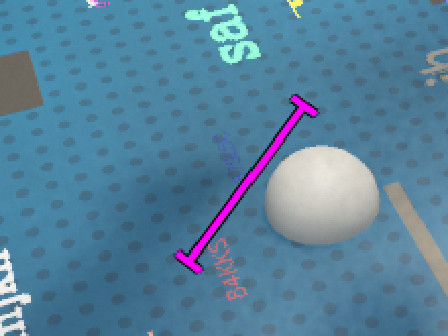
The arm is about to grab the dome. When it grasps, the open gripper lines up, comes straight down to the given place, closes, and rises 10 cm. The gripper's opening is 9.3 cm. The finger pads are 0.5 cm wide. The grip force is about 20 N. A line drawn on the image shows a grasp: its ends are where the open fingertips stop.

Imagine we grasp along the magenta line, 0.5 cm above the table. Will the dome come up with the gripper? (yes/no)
no
